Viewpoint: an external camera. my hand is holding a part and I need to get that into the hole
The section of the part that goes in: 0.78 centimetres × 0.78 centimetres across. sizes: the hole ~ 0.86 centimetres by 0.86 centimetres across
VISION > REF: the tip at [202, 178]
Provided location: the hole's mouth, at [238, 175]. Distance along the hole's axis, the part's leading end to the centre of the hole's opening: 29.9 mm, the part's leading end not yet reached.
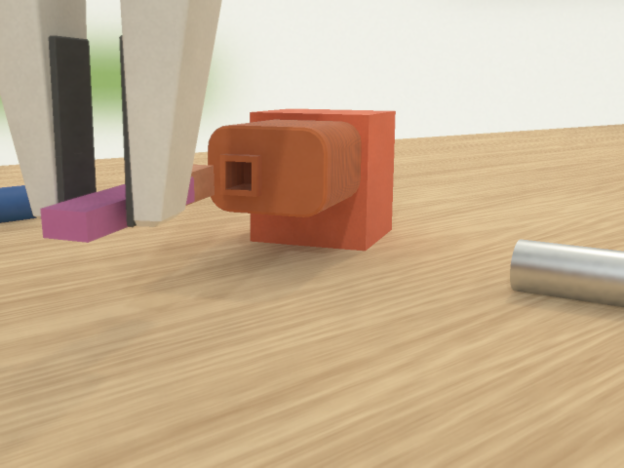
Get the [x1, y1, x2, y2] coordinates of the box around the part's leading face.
[190, 165, 214, 192]

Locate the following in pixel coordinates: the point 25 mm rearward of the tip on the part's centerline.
[150, 196]

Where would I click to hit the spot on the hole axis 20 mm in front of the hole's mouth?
[208, 183]

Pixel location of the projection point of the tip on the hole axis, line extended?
[192, 188]

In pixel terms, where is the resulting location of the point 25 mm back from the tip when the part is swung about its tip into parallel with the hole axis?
[153, 191]

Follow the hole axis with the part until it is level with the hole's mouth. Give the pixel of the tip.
[247, 167]

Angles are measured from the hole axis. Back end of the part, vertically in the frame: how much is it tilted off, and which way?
2.1°, down

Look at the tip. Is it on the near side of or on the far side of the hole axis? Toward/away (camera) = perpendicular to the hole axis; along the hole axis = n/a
near side

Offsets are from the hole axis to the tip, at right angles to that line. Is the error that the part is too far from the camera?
No

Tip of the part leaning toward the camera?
Yes

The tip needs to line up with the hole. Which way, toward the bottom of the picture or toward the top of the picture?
down

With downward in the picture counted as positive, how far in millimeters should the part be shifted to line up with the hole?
+1.8 mm
